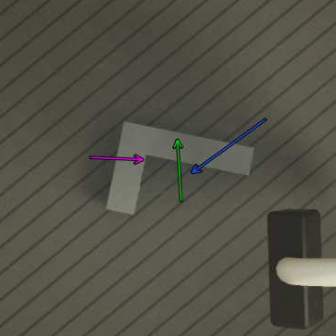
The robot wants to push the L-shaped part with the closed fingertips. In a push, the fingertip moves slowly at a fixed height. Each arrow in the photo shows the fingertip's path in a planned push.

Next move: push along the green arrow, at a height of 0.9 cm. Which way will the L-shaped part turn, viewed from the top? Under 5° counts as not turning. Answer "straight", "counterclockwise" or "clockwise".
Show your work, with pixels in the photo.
The push goes from [181, 201] to [177, 140].
In the photo, it goes mostly up.
The center of mass is at [167, 159].
The push's line passes right of the center of mass.
Pushing up, right of the center of mass, turns it counterclockwise.
Answer: counterclockwise
